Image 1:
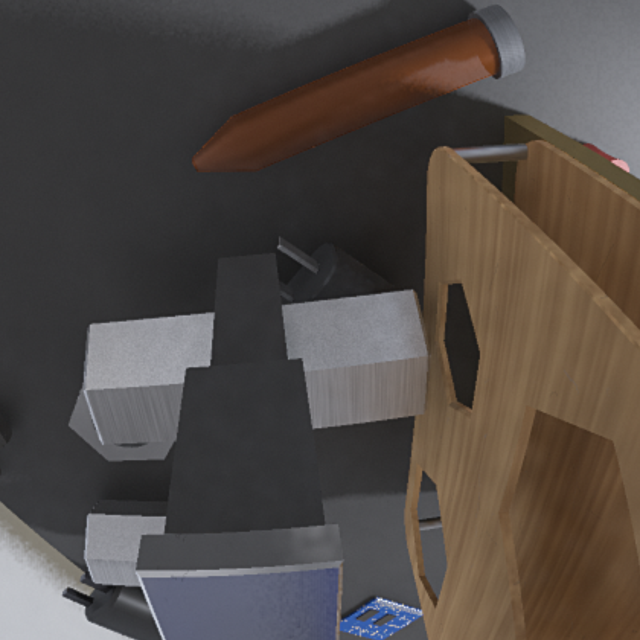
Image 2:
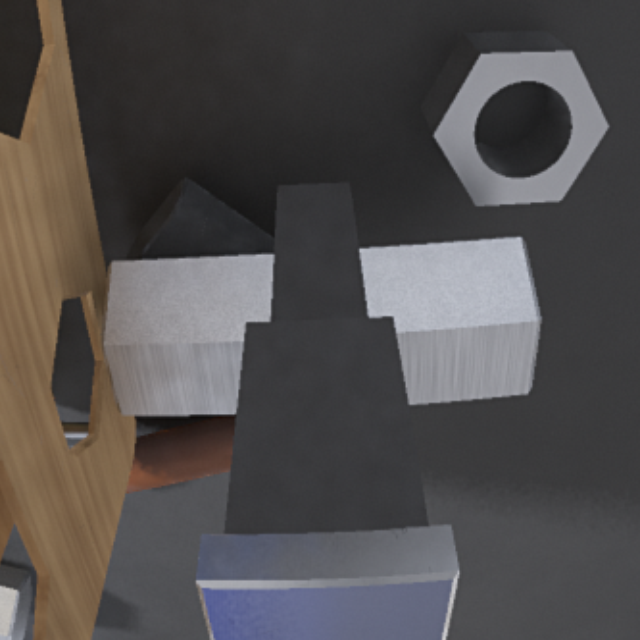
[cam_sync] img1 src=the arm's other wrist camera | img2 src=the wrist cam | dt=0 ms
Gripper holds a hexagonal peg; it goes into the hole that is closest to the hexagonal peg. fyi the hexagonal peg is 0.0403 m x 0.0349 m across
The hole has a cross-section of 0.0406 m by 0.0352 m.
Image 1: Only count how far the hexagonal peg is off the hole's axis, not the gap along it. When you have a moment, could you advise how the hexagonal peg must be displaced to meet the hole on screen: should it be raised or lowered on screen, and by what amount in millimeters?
Lowered, 0.8 mm

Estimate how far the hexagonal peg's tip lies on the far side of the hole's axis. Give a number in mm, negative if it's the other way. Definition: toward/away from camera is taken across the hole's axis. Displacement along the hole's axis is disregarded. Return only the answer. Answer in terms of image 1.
+9.6

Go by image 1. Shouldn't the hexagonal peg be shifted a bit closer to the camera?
Yes

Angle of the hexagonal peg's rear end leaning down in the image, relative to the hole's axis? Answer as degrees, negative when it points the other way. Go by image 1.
+1

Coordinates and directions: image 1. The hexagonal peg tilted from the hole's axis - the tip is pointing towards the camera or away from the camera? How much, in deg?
0°
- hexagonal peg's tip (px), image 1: [414, 349]
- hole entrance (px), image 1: [454, 346]
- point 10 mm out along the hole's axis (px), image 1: [421, 351]
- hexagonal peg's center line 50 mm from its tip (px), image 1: [245, 369]
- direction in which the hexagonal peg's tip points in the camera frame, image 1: [0.99, -0.11, -0.09]
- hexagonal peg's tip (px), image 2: [123, 334]
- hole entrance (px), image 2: [81, 372]
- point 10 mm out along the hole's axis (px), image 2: [122, 372]
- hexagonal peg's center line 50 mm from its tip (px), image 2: [335, 326]
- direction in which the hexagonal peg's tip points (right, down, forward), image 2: [-1.00, 0.06, 0.07]
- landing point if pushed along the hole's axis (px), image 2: [85, 334]
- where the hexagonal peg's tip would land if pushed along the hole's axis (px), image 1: [445, 345]
